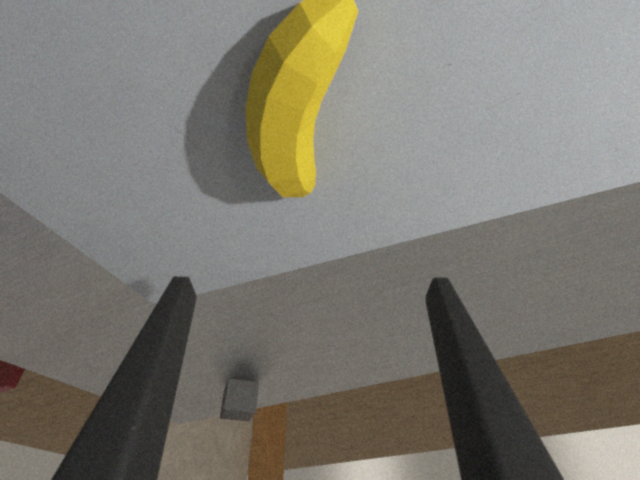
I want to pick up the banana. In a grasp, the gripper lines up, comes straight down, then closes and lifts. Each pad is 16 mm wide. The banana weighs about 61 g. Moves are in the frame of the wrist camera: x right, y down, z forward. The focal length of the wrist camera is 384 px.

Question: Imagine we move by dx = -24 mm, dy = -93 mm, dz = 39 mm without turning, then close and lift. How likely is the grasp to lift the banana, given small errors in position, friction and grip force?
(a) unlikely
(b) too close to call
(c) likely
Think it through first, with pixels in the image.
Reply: Open fingertips: (169, 83) and (356, 86)
Their height above the table: 5 mm
Way in: clear.
The fingers overlap it by 25 mm from their tips.
Width at the pads: 35 mm
Once gripped, the pads press on it about 5° from head-on.
Weight: about 61 g
Center of mass: (290, 115), 12 mm horizontally from the middle of where it's gripped
The pads can hold that.
Answer: c
